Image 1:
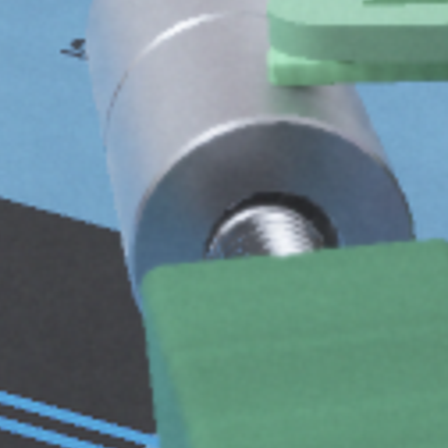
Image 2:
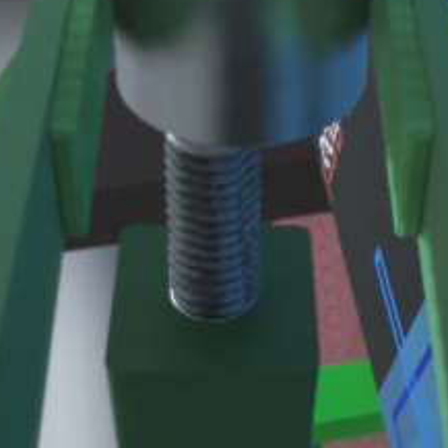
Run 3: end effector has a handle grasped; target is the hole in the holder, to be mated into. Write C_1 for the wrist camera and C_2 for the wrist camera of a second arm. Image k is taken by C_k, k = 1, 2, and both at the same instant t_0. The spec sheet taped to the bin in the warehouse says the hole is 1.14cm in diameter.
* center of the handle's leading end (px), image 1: x=266, y=262
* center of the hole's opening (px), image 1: x=274, y=259
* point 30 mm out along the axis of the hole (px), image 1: x=330, y=433
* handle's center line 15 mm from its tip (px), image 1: x=293, y=346
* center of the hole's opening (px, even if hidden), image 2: x=241, y=74
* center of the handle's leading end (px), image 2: x=212, y=122
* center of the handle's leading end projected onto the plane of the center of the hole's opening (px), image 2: x=211, y=66
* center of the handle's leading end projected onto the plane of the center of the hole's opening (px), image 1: x=255, y=227
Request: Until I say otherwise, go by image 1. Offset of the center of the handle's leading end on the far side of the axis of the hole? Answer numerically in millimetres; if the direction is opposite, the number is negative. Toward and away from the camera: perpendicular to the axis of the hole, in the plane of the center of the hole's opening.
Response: -3.2
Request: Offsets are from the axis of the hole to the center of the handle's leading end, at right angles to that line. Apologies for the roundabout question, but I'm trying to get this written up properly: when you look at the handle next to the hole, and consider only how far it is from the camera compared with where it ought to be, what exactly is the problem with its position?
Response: It's too close to the camera
